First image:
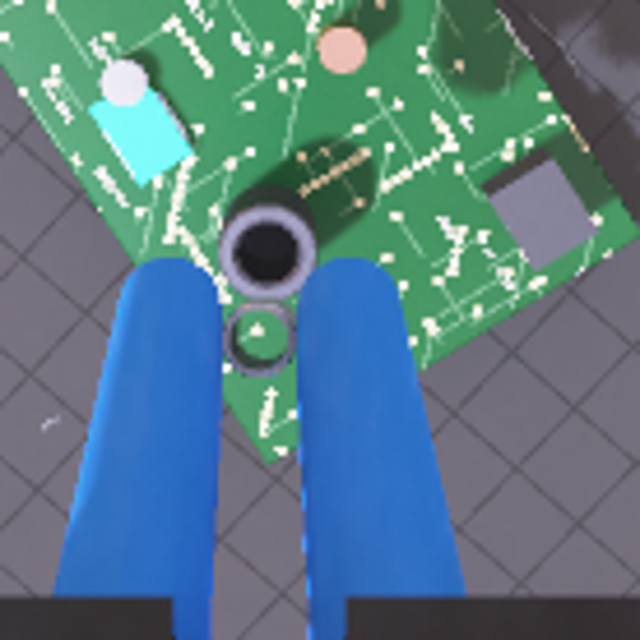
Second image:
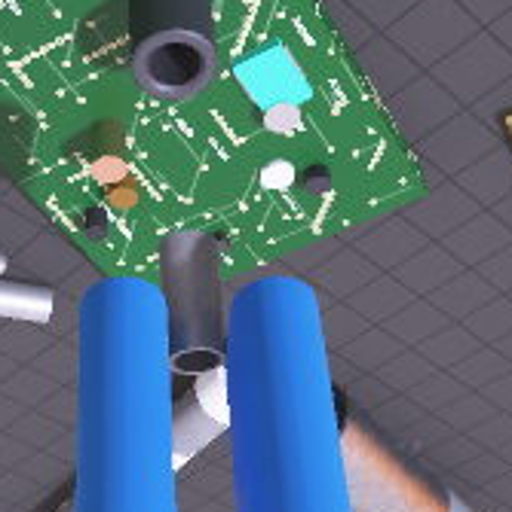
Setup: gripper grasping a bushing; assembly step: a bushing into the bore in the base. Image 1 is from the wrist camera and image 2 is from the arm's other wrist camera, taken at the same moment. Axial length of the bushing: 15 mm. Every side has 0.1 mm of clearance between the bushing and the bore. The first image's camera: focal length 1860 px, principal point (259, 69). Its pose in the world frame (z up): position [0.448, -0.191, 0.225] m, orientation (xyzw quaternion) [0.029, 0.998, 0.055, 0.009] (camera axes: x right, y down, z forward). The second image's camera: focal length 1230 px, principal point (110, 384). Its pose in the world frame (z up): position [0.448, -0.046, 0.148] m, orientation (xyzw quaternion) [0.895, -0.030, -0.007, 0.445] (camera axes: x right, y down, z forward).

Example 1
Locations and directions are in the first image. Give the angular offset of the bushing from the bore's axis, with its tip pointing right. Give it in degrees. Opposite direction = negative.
2
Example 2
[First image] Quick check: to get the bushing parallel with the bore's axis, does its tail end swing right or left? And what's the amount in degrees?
Right, 2°
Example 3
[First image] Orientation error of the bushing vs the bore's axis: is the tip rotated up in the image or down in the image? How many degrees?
Down, 11°
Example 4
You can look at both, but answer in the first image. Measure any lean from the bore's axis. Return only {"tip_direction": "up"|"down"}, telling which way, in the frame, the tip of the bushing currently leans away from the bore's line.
{"tip_direction": "down"}
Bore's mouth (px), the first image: (267, 254)
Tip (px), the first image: (265, 331)
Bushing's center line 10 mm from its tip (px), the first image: (260, 337)
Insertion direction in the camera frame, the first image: [0.01, -0.11, 0.99]
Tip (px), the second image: (187, 246)
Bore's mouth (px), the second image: (174, 67)
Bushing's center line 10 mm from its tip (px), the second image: (193, 324)
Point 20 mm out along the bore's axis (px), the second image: (182, 175)
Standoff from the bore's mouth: 32.1 mm
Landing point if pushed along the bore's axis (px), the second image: (174, 63)
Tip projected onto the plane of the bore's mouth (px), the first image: (268, 259)
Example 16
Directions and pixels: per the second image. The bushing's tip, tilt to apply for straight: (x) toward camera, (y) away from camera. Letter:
y
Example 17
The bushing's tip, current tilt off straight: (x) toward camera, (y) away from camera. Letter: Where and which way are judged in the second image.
x
